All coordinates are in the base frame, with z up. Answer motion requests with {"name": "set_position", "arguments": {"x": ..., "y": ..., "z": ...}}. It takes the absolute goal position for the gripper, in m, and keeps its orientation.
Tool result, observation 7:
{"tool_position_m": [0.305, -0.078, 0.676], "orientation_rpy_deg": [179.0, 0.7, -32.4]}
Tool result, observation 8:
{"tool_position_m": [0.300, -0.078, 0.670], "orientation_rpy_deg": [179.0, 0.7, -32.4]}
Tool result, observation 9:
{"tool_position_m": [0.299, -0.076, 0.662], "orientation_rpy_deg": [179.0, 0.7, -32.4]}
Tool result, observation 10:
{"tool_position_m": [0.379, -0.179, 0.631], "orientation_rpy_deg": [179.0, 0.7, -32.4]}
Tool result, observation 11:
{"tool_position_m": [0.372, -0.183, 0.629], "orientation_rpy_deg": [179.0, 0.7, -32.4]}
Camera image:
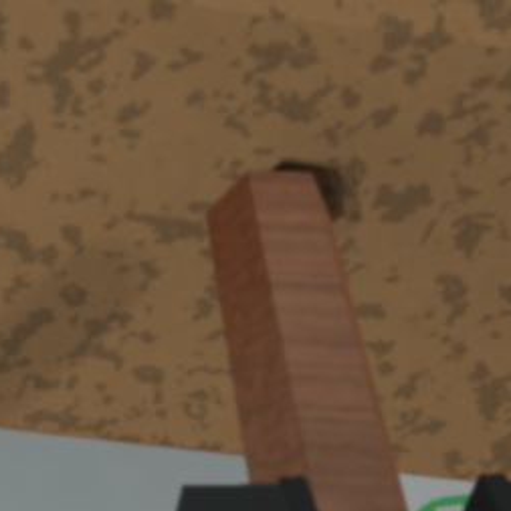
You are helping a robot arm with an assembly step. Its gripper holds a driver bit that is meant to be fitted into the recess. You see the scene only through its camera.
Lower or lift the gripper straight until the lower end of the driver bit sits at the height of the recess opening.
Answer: {"name": "set_position", "arguments": {"x": 0.372, "y": -0.183, "z": 0.622}}
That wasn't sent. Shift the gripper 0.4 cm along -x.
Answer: {"name": "set_position", "arguments": {"x": 0.368, "y": -0.183, "z": 0.629}}
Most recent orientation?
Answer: [179.0, 0.7, -32.4]
